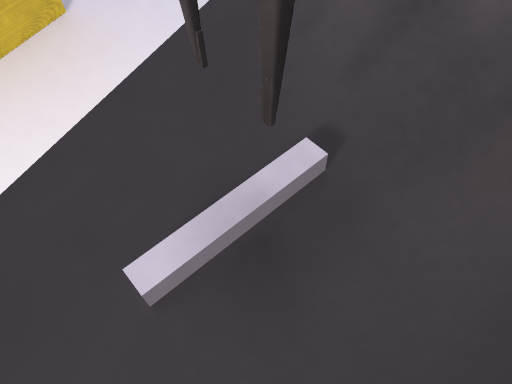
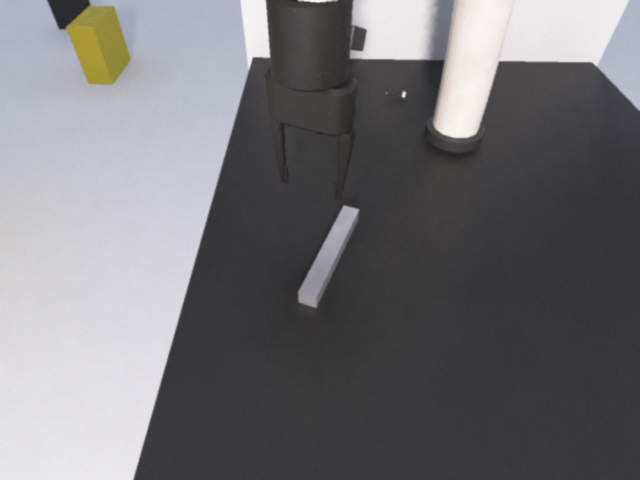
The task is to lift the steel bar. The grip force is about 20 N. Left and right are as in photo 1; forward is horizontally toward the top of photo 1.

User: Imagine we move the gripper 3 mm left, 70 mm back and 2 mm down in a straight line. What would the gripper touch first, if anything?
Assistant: Nothing
